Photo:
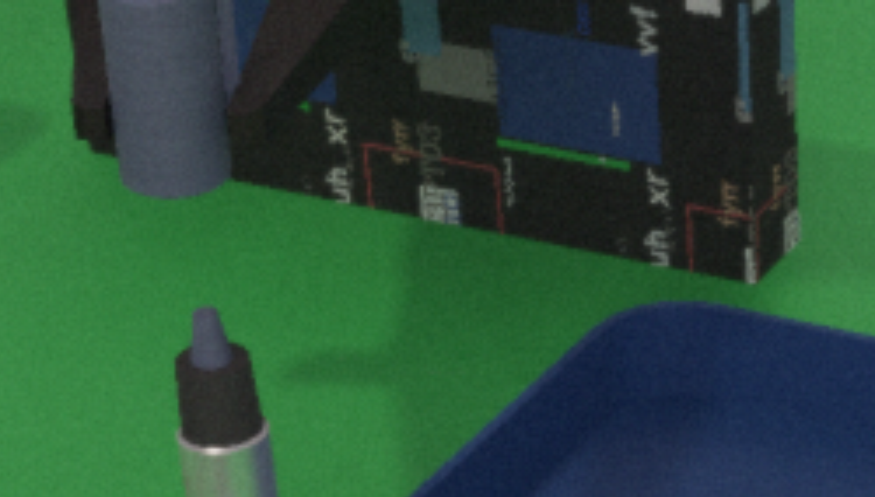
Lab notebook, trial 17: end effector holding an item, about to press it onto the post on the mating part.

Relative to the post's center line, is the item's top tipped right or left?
Right
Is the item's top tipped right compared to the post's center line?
Yes
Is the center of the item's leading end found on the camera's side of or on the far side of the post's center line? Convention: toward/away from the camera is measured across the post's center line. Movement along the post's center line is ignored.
Camera's side
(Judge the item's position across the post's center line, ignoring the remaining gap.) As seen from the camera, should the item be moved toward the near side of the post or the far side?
far
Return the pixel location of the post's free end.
(205, 312)
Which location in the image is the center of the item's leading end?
(176, 175)
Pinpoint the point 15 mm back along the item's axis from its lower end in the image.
(166, 85)
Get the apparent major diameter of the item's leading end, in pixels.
111
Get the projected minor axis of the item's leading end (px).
48
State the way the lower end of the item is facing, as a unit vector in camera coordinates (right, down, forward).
[0.00, 0.79, 0.61]
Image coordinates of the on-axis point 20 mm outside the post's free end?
(188, 200)
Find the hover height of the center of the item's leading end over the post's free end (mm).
27.9
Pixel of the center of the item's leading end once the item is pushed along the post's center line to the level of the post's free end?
(200, 334)
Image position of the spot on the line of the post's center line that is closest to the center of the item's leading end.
(181, 154)
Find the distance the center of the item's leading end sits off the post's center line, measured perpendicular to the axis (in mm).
7.4
